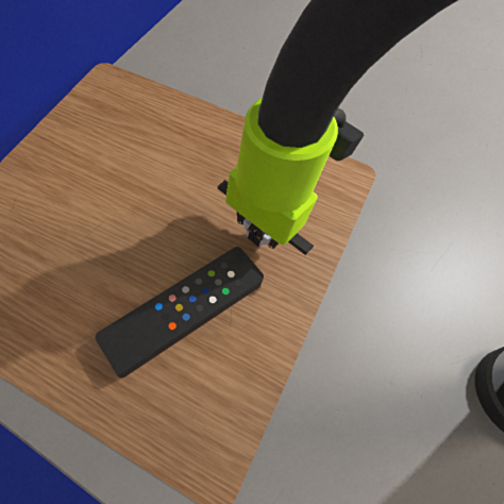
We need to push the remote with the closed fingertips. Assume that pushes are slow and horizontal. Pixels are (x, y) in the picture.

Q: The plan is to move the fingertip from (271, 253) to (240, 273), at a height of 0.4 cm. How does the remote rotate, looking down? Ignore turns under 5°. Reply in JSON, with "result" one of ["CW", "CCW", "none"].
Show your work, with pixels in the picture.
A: In the picture, it goes mostly left.
The center of mass is at (182, 308).
The push's line passes through the center of mass.
Pushing left, through the center of mass, slides it with almost no turn.
Answer: {"result": "none"}
